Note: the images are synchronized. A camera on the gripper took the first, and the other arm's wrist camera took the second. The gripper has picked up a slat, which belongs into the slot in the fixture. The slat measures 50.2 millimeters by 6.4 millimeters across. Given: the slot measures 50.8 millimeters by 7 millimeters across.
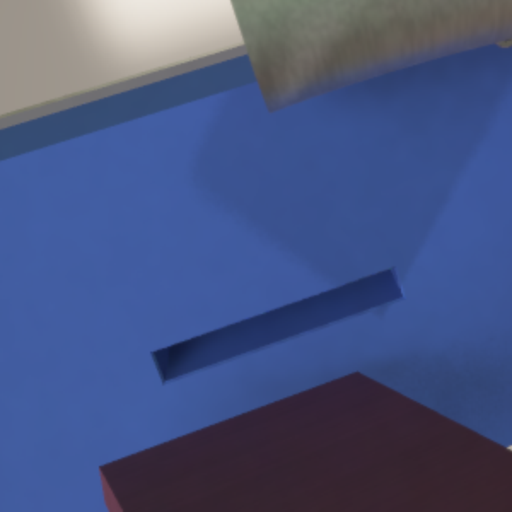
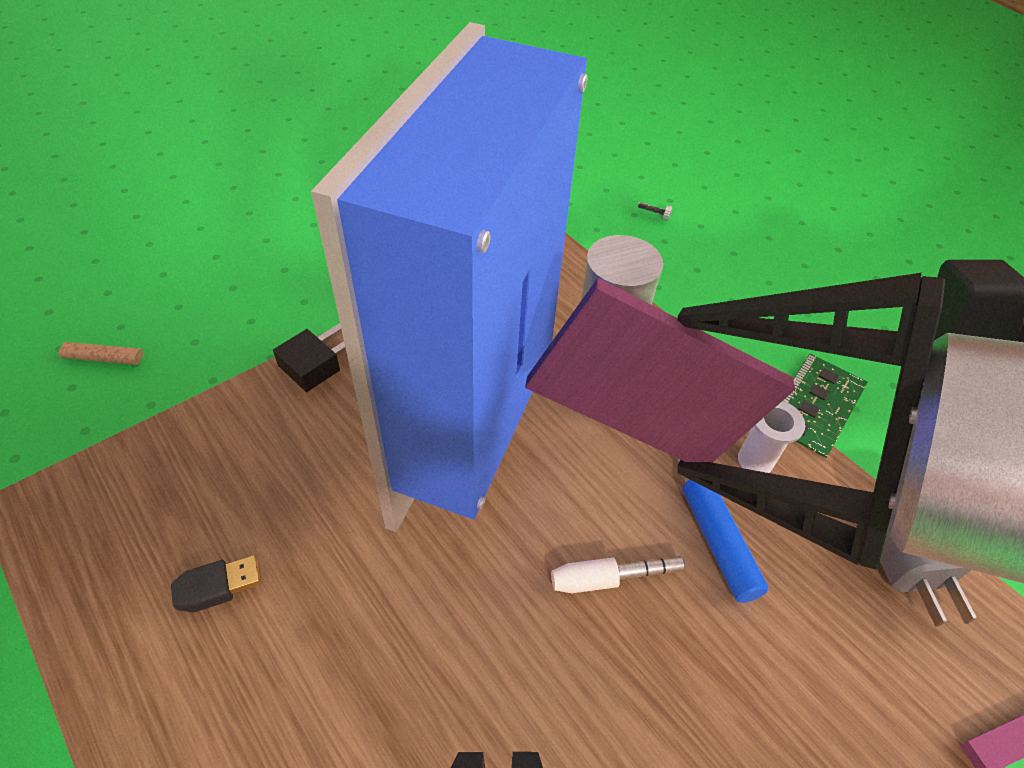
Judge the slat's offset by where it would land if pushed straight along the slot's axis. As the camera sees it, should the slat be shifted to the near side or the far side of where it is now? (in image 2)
the far side
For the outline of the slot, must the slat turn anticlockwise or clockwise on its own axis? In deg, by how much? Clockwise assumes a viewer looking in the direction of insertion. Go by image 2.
anticlockwise, 11°
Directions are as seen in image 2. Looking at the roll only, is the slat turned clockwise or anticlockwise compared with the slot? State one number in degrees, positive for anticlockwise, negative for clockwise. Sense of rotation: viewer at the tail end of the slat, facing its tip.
-11
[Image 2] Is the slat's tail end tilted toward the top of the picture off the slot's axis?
no
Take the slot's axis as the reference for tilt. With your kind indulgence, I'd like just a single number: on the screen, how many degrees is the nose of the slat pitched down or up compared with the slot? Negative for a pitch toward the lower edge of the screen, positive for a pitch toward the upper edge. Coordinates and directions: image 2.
+9°
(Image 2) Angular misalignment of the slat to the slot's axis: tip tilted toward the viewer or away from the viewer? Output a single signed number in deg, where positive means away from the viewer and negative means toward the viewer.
-22
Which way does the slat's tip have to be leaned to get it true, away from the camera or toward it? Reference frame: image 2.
Away
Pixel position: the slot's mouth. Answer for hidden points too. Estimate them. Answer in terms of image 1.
x=281, y=324
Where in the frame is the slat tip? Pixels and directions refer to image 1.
x=241, y=431
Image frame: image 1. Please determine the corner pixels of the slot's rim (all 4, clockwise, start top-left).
x=152, y=352, x=394, y=268, x=403, y=298, x=164, y=382
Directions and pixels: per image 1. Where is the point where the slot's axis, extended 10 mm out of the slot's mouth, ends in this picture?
x=284, y=349
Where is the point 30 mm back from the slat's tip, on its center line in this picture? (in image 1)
x=308, y=490
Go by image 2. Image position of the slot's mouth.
x=522, y=327
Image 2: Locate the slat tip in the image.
x=559, y=335
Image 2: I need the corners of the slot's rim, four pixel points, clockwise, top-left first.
x=530, y=269, x=522, y=365, x=516, y=378, x=523, y=282
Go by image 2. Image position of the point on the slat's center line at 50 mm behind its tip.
x=682, y=395
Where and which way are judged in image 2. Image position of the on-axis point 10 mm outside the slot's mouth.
x=548, y=335
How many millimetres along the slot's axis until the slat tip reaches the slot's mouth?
16 mm
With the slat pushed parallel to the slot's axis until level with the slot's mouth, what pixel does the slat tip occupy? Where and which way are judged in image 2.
x=515, y=322
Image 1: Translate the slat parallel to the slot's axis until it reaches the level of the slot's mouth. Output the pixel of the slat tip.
x=240, y=383
